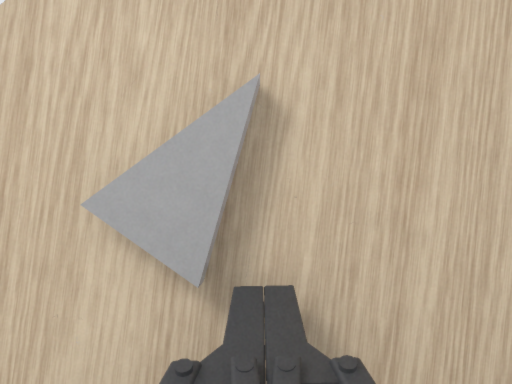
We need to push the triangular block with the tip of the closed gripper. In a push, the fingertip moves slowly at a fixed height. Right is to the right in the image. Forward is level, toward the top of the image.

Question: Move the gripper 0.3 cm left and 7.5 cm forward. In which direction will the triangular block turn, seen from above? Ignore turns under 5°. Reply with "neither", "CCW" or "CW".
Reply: CCW

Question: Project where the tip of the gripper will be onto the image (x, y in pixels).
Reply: (255, 76)

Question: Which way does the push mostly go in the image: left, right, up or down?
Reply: up

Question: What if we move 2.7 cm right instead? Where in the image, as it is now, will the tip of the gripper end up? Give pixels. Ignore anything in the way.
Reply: (348, 308)

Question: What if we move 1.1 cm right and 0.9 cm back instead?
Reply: (300, 336)

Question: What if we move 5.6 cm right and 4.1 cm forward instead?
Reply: (437, 179)

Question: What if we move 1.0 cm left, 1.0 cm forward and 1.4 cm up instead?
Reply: (228, 281)
